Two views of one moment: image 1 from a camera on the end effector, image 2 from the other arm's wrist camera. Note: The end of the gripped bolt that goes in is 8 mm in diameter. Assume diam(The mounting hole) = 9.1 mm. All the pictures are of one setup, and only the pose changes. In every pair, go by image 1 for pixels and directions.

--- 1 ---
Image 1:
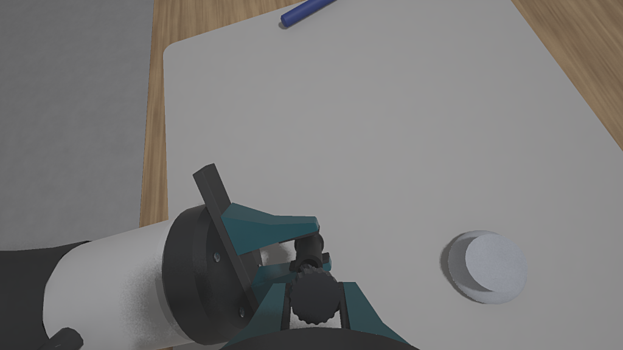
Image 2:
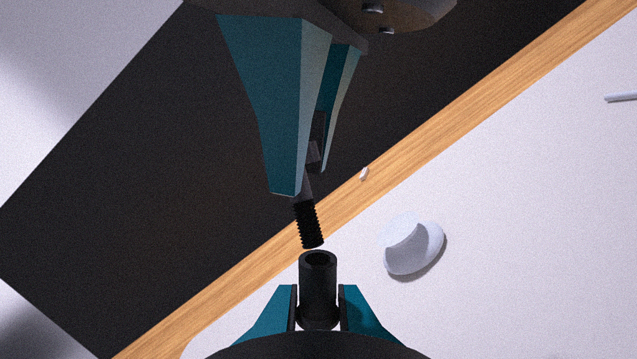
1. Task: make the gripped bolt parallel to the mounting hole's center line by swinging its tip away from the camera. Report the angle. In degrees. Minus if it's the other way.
-17.7
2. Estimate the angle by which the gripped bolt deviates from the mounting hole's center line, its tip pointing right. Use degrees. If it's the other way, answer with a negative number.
-6.8
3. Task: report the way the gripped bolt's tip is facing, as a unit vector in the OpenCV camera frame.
[-0.12, 0.03, 0.99]
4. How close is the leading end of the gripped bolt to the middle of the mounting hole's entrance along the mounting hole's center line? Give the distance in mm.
5.8 mm

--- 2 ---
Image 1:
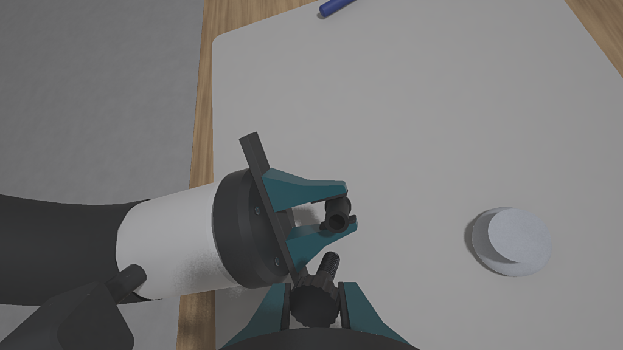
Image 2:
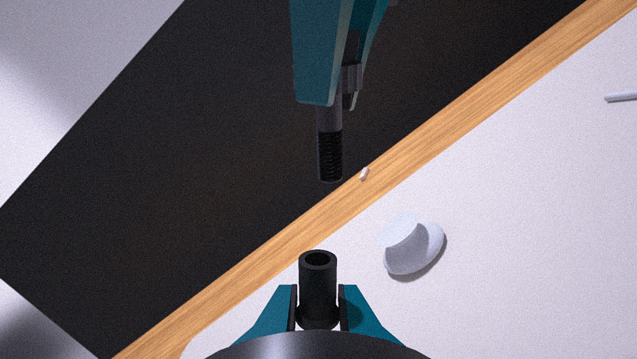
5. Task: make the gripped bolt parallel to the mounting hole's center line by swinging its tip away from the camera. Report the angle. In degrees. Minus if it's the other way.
1.0
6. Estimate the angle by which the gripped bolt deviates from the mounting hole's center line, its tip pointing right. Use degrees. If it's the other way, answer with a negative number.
9.1
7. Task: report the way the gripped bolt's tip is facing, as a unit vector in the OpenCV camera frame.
[0.27, -0.28, 0.92]
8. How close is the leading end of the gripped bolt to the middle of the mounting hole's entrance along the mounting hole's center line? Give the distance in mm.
30.1 mm

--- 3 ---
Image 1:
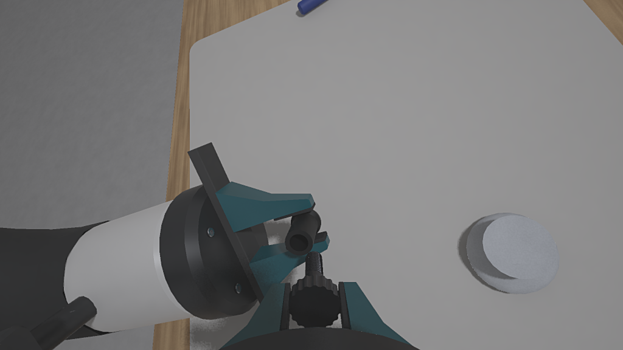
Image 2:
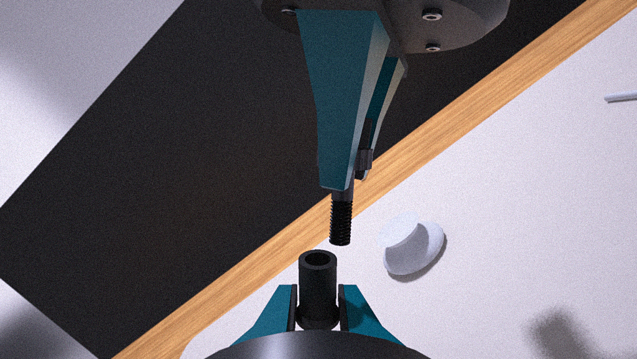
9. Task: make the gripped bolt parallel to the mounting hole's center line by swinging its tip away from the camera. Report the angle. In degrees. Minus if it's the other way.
-2.2
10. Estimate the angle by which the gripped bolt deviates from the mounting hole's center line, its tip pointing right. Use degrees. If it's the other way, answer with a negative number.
-7.4
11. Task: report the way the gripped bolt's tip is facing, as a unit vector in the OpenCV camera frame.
[0.00, -0.27, 0.96]
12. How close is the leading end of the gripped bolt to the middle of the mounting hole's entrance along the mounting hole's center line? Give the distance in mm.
3.7 mm

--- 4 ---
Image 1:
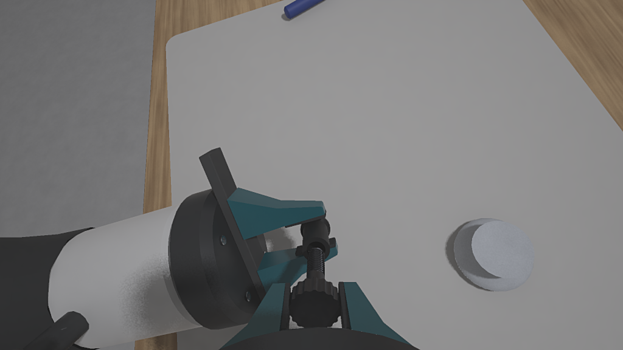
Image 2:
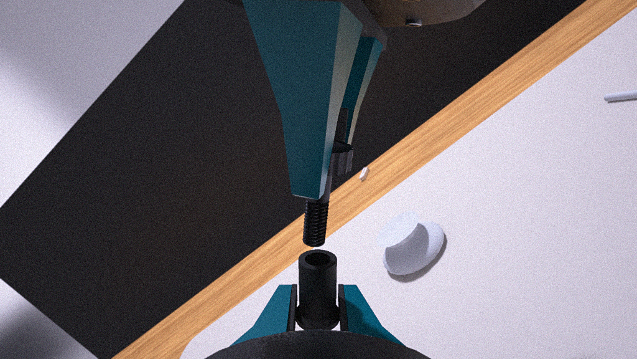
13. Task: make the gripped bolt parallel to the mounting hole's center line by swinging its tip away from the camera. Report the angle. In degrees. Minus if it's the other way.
5.6
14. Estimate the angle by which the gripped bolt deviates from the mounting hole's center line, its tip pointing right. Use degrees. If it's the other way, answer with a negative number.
2.2
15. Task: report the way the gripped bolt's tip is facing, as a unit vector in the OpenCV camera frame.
[0.03, -0.37, 0.93]
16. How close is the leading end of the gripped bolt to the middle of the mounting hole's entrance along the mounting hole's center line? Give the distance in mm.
6.5 mm
